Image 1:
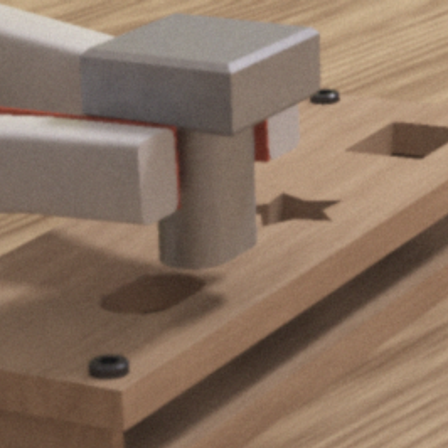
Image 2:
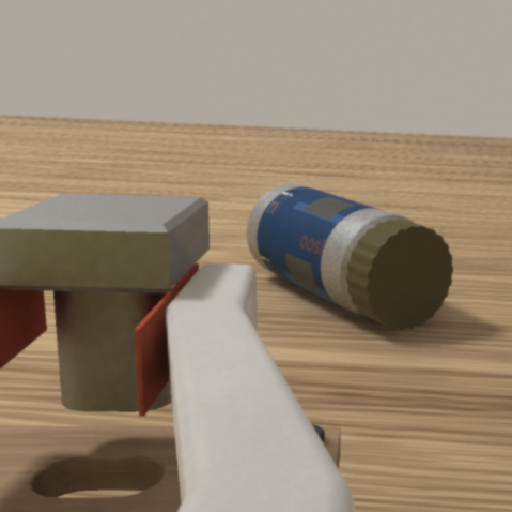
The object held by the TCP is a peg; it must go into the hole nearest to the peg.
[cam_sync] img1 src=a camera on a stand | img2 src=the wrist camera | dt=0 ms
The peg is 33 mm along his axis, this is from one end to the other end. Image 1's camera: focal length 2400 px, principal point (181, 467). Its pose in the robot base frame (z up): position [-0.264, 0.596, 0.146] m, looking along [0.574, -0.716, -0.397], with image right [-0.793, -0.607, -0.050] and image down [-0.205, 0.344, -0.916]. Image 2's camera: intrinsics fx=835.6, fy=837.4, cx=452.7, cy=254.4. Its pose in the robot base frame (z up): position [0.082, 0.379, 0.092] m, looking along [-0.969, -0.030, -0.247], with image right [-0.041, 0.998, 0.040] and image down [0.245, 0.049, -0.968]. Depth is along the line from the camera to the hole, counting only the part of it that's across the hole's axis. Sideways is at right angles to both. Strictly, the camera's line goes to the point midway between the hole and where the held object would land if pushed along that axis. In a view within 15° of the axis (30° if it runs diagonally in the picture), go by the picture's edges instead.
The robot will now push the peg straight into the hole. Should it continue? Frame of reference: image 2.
No. Shift the peg 4.0 mm to the left and 10.3 mm toward the viewer. Then slide it straight in.
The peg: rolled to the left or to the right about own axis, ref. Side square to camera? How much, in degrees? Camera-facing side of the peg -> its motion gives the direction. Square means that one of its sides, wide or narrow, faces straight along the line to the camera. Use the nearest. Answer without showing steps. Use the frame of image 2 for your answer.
19.3° left
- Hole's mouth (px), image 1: (151, 292)
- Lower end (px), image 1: (208, 250)
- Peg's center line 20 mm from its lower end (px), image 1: (203, 123)
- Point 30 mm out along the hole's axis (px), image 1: (140, 106)
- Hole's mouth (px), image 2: (99, 475)
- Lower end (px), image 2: (119, 398)
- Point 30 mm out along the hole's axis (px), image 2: (86, 297)
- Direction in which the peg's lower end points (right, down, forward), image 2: [-0.04, 0.97, 0.24]
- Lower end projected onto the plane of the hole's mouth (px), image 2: (122, 443)
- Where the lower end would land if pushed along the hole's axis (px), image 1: (210, 302)
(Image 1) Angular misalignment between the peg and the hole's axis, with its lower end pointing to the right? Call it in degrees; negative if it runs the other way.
-0.6
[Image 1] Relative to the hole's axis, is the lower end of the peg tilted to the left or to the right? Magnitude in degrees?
0.6° left
